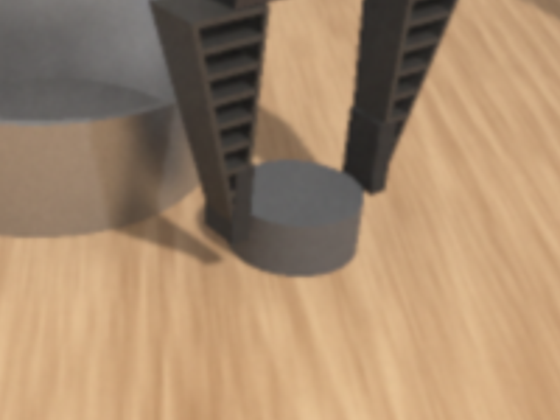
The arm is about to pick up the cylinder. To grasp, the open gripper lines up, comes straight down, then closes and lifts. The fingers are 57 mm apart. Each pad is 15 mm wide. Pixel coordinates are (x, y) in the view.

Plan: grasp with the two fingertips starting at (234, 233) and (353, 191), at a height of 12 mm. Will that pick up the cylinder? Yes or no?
Yes
